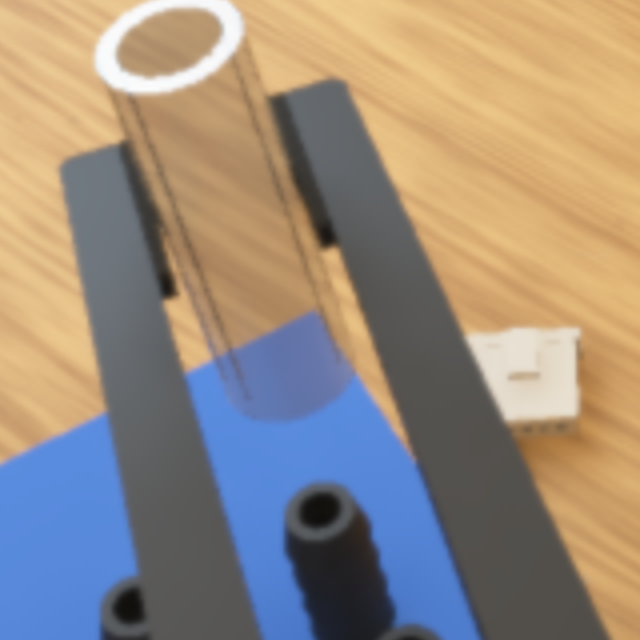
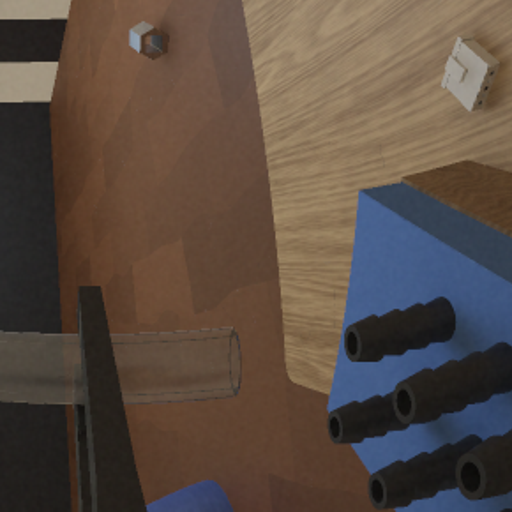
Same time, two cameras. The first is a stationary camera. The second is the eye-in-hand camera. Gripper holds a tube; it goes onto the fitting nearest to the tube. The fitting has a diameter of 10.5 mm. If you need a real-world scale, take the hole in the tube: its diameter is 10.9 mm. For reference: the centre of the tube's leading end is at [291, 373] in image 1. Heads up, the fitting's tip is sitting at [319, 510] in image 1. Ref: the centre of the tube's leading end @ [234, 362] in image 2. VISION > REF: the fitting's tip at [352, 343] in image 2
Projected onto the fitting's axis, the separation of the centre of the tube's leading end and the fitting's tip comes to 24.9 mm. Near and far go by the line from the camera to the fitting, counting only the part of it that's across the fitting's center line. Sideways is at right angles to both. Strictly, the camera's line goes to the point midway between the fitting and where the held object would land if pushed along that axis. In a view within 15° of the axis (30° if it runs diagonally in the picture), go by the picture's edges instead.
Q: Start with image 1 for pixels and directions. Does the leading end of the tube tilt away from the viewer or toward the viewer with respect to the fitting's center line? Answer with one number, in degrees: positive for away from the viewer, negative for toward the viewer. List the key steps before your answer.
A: If it were straight, the tube would be seen about 41° from end-on
It's seen about 46° from end-on
Its tail end leans 46 - 41 = 5° away from the viewer, so its leading end points toward the viewer
Answer: -5

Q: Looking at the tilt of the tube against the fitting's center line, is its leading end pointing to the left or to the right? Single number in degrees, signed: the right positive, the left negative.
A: 2

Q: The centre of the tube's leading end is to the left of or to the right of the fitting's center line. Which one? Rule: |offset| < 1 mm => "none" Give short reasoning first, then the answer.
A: Leading end at [291, 373], fitting at [319, 510]
Gap along the axis ≈ 24.9 mm
Pushed straight on, it lands at [332, 509]
Its miss has a component of 12.8 px to the right
Scale that way ≈ 8.8 px/mm
Offset = 12.8 / 8.8 = 1.5 mm
Answer: right

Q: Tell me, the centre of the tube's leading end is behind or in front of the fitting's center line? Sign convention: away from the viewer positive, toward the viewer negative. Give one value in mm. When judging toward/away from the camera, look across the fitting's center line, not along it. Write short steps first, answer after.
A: Image 1: leading end at [291, 373], fitting at [319, 510]
Image 2: leading end at [234, 362], fitting at [352, 343]
Let g be the gap along the axis, d the offset away from image 1's camera, and s the offset to the right in image 1
s ≈ 1.5 mm
In image 1 it looks 14.9 mm out along the axis: 0.62 g + 0.79 d = 14.9
In image 2 it looks 22.1 mm out along the axis: 0.91 g + 0.28 d - 0.3 s = 22.1
Solving: g = 25.0 mm, d = -0.8 mm
Answer: -0.8

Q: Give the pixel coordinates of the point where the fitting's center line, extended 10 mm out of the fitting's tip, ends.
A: [303, 457]

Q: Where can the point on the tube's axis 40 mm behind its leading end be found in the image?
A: [190, 98]

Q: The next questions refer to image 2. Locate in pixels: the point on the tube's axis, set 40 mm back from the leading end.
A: [21, 367]

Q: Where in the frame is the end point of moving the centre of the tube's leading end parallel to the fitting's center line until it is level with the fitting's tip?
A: [354, 340]

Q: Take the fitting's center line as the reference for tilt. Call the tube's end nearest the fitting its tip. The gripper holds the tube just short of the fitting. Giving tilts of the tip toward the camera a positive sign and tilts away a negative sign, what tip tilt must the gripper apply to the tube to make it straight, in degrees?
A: -5°

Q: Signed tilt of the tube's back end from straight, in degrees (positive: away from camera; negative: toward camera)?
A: +5°

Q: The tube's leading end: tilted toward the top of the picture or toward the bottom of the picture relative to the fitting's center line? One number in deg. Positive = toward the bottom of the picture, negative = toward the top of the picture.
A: 2
